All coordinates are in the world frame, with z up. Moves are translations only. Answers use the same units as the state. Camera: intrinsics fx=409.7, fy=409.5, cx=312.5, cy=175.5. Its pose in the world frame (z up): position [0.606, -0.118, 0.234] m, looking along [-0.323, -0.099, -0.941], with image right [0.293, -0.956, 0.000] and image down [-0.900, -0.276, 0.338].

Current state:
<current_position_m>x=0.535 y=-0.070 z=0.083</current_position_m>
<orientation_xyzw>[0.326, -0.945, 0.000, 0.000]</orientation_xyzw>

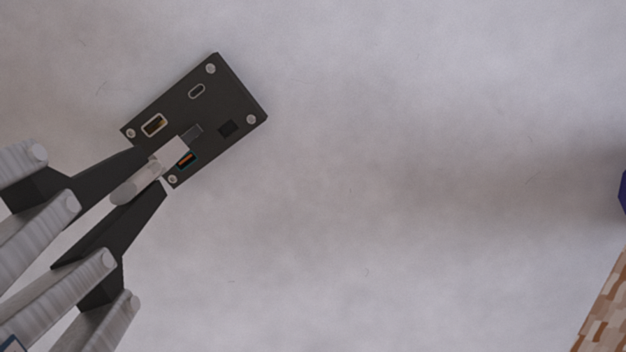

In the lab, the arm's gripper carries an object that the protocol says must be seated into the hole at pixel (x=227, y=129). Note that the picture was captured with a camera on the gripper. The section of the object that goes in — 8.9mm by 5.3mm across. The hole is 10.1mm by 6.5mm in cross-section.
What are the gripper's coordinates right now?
x=0.535 y=-0.070 z=0.083
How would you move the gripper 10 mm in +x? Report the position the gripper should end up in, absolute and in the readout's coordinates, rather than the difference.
x=0.545 y=-0.070 z=0.083
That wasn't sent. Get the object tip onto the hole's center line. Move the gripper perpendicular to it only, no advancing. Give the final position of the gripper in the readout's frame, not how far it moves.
x=0.542 y=-0.087 z=0.083
